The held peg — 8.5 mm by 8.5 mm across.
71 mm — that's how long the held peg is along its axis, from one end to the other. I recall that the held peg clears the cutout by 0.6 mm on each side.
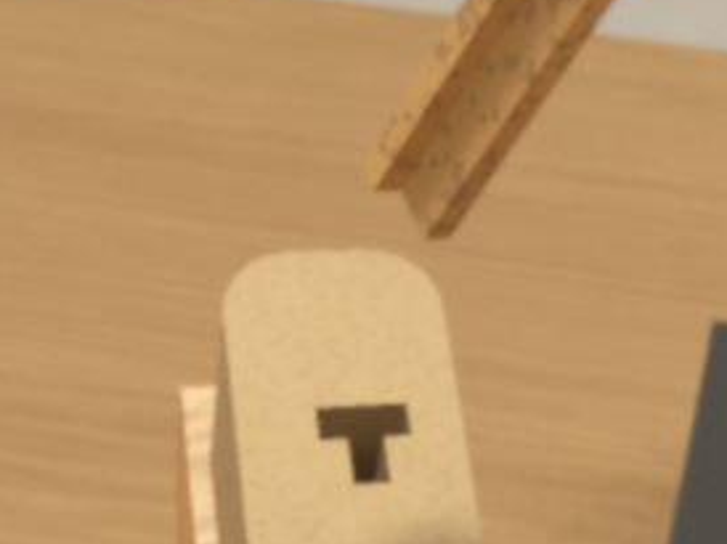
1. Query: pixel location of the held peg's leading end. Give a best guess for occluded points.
(417, 203)
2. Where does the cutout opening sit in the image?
(366, 443)
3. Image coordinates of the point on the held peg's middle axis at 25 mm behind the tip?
(537, 23)
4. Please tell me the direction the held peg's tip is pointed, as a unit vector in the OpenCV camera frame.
[-0.50, 0.56, 0.66]
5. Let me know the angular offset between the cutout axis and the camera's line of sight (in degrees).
32.1 degrees
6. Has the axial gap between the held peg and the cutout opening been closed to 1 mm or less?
No
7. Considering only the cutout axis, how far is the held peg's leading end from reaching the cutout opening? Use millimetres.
42.7 mm
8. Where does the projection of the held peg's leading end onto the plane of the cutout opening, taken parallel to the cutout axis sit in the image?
(367, 451)
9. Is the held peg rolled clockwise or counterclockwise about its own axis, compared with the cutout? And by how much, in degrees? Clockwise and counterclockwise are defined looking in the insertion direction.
Counterclockwise, 14.2 degrees
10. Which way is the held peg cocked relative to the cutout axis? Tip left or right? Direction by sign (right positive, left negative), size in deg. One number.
-15.4
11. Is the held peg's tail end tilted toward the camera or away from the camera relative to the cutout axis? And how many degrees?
Away, 5.0 degrees
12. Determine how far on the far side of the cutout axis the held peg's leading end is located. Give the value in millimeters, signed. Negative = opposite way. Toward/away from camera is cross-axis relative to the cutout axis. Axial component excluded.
-0.9
